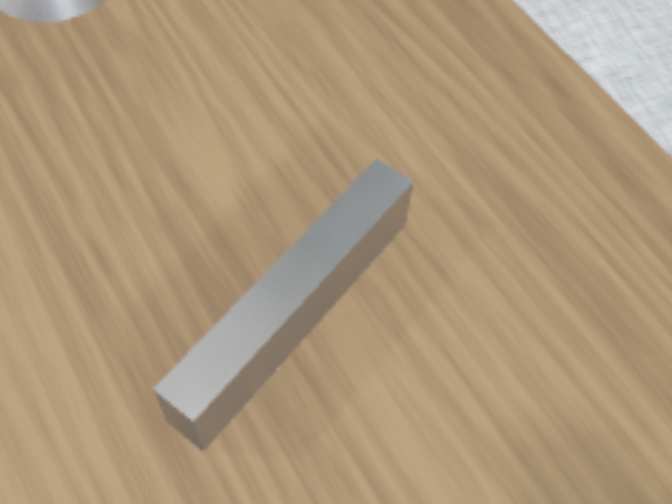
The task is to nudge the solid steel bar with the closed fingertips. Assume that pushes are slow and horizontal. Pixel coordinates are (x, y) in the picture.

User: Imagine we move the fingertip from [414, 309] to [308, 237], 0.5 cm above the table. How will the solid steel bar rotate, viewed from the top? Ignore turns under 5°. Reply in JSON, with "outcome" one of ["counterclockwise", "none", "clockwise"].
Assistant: {"outcome": "counterclockwise"}
